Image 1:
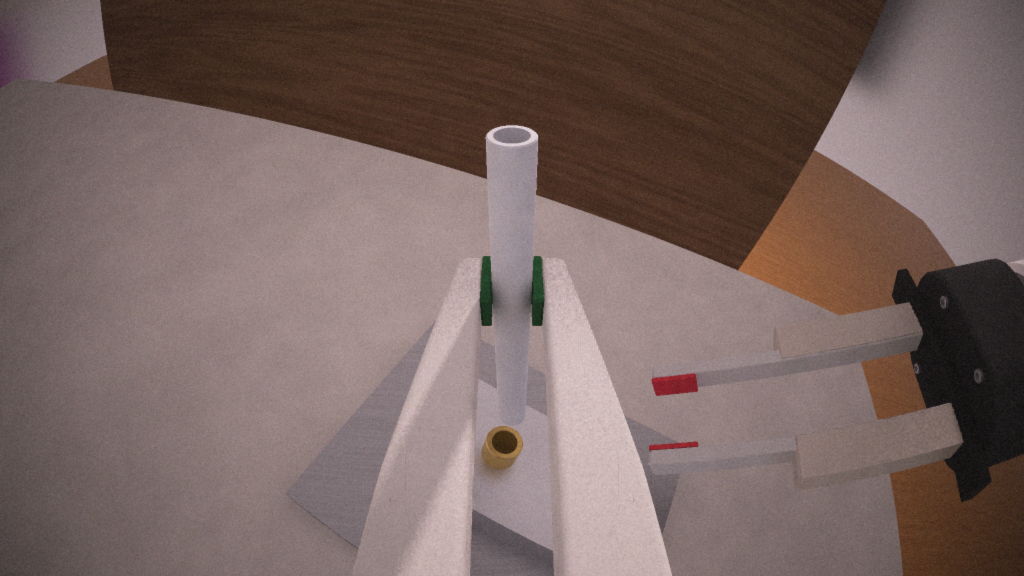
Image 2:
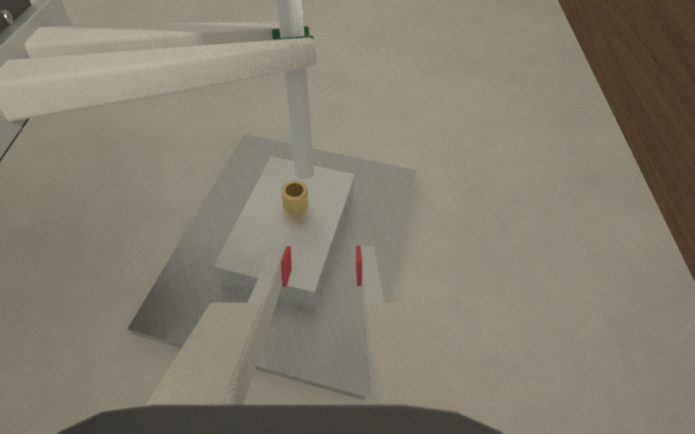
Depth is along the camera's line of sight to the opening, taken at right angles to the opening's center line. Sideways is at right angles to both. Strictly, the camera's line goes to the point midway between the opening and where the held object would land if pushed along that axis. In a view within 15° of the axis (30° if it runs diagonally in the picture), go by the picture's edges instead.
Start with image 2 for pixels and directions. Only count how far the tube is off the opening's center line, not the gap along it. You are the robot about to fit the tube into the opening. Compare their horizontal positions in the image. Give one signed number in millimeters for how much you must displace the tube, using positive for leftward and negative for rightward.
+6.1 mm
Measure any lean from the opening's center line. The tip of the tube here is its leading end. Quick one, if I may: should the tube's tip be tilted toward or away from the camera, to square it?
Away
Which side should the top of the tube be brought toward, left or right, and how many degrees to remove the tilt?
Right, 2°
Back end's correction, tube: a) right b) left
a
